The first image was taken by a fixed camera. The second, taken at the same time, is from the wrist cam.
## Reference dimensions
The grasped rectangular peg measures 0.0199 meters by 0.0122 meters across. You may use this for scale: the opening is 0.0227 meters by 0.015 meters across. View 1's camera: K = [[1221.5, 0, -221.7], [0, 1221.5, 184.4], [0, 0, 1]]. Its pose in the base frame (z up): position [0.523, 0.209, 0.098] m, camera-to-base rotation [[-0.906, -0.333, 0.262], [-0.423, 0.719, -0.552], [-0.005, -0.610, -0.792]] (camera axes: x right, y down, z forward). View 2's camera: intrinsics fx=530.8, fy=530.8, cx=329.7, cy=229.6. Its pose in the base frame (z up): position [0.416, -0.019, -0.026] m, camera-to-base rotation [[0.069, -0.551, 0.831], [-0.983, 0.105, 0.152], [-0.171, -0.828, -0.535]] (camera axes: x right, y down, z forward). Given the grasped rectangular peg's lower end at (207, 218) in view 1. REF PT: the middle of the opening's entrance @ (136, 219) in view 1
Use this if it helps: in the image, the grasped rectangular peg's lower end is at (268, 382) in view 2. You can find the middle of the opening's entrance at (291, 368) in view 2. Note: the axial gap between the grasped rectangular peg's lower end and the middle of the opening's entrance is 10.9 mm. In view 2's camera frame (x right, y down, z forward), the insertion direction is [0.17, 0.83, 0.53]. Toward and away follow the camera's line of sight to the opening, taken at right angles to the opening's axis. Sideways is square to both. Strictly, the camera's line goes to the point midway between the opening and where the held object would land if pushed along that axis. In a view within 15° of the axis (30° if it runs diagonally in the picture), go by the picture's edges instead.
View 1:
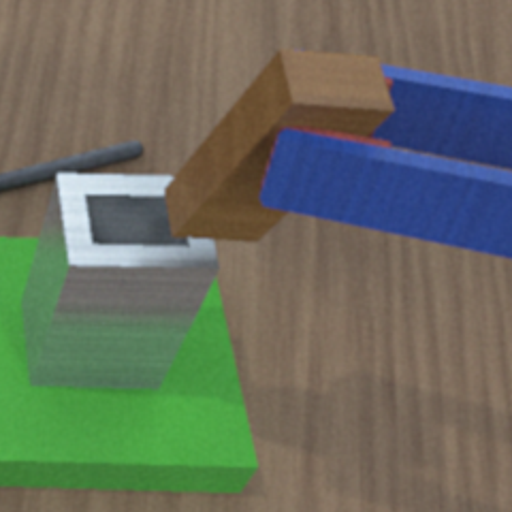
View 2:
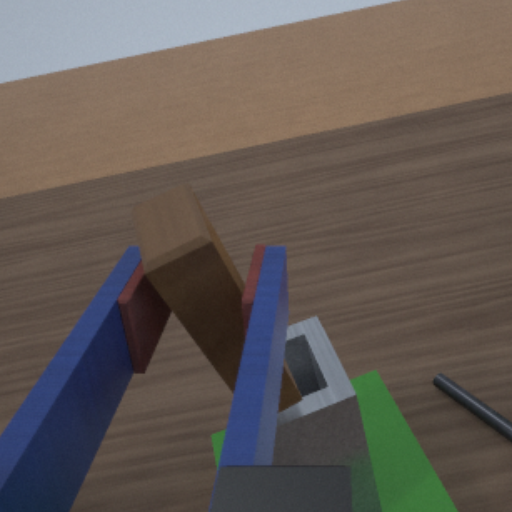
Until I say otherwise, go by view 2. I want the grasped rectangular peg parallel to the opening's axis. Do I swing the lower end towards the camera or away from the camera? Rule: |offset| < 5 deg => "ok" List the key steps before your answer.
Lower end at (268, 382)
50 mm back along its center line: (182, 246)
If it were straight, that would be at (210, 214)
The difference has a component of 17.6 px towards the camera
At about 2.48 px/mm, that's 17.6 / 2.48 = 7.1 mm
Its top leans asin(7.1 / 50) = 8° that way, so its lower end points away from the camera
Final answer: towards

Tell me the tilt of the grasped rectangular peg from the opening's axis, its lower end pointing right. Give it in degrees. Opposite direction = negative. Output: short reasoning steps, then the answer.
Lower end at (268, 382)
50 mm back along its center line: (182, 246)
If it were straight, that would be at (210, 214)
The difference has a component of 34.7 px left
At about 5.28 px/mm, that's 34.7 / 5.28 = 6.6 mm
Its top leans asin(6.6 / 50) = 8° that way, so its lower end points right
Final answer: 8

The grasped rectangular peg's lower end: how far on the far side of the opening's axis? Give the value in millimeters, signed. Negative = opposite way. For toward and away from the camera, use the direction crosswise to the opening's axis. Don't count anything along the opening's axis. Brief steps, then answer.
View 2: lower end at (268, 382), opening at (291, 368)
View 1: lower end at (207, 218), opening at (136, 219)
Let g be the gap along the axis, d the offset away from view 2's camera, and s the offset to the right in view 2
s ≈ -6.8 mm
In view 2 it looks -1.6 mm out along the axis: 0.7 g + 0.71 d + 0.02 s = -1.6
In view 1 it looks 5.9 mm out along the axis: 0.63 g - 0.31 d + 0.72 s = 5.9
Solving: g = 10.9 mm, d = -12.8 mm
Final answer: -12.8

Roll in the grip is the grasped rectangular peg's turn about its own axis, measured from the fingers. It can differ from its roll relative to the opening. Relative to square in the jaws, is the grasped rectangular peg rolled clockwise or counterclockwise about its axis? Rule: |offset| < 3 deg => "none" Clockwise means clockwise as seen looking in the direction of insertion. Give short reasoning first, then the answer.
Across its lower end, its midline runs from (251, 392) to (286, 373)
Square in the fingers, that would run from (250, 385) to (287, 380)
So it's rolled about 24° counterclockwise
Final answer: counterclockwise
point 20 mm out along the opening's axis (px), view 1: (156, 167)
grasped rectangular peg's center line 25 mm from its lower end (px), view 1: (259, 162)
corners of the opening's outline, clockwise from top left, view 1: (84, 193), (179, 195), (189, 246), (91, 244)
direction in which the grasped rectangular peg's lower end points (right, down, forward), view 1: [-0.13, 0.49, 0.86]
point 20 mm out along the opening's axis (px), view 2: (275, 316)
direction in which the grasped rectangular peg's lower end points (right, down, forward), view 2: [0.25, 0.70, 0.66]
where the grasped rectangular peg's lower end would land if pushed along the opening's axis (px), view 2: (278, 410)
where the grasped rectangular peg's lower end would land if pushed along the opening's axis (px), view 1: (195, 245)
